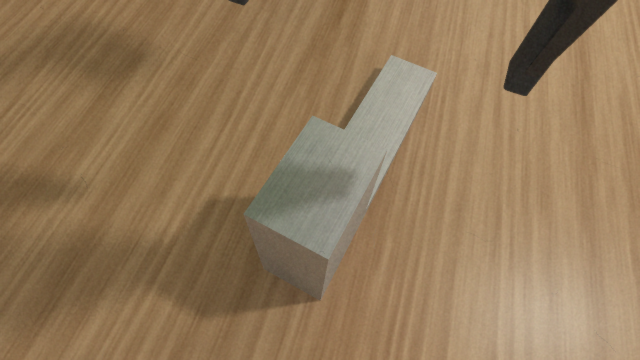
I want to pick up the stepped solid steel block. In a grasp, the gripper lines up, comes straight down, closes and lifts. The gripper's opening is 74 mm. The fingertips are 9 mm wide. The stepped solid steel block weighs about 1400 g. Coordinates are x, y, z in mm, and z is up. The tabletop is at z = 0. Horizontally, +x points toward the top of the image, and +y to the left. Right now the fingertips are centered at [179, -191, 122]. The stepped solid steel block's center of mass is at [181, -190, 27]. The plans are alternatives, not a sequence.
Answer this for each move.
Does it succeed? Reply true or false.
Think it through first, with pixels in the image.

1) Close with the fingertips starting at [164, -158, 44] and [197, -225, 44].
Open fingertips: [272, 202] and [410, 143]
Their height above the table: 44 mm
Way in: a finger hits the stepped solid steel block at [269, 182].
Answer: false

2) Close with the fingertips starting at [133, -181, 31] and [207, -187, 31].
Open fingertips: [321, 279] and [332, 140]
Their height above the table: 31 mm
Way in: a finger hits the stepped solid steel block at [332, 252].
Answer: false
